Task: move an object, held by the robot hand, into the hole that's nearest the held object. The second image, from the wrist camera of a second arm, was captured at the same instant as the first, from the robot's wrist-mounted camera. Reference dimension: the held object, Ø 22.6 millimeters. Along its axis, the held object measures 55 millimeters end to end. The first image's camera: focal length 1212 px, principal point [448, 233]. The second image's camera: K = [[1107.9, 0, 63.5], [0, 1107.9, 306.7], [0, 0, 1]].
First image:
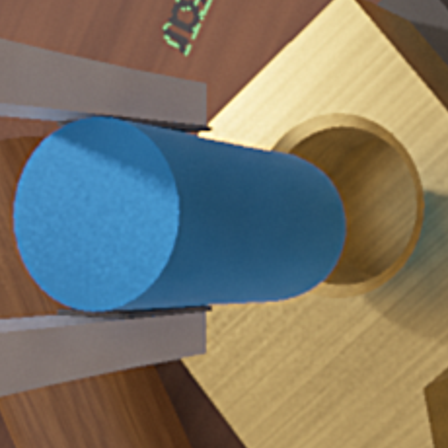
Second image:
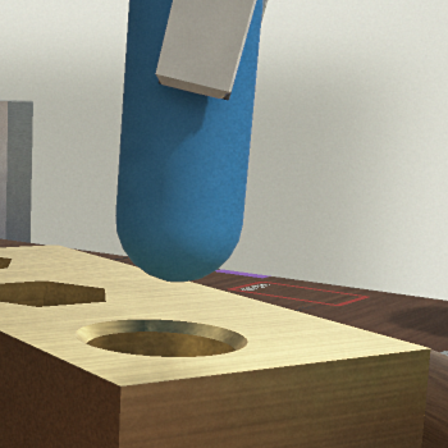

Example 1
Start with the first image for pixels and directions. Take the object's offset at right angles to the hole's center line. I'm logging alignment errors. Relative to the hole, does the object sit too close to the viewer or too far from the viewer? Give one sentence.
It sits too far from the viewer.

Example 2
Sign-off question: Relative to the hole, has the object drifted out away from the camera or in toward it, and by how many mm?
Out away from the camera, 1 mm

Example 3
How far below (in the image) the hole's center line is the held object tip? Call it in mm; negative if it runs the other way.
4

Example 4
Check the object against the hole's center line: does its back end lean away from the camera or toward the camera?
Away

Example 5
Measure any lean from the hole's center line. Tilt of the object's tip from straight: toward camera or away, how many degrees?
Toward, 2°

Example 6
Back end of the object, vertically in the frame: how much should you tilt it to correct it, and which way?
2°, down

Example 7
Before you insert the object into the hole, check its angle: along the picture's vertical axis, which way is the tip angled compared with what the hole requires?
Down
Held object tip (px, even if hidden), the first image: [303, 229]
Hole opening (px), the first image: [336, 205]
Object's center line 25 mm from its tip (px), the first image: [224, 223]
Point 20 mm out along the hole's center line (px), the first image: [285, 203]
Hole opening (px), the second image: [160, 336]
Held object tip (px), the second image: [174, 279]
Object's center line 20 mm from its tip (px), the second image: [182, 168]
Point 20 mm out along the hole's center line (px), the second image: [165, 225]
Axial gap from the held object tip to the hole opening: 10 mm
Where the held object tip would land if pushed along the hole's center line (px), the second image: [171, 332]
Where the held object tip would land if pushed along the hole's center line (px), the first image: [328, 228]
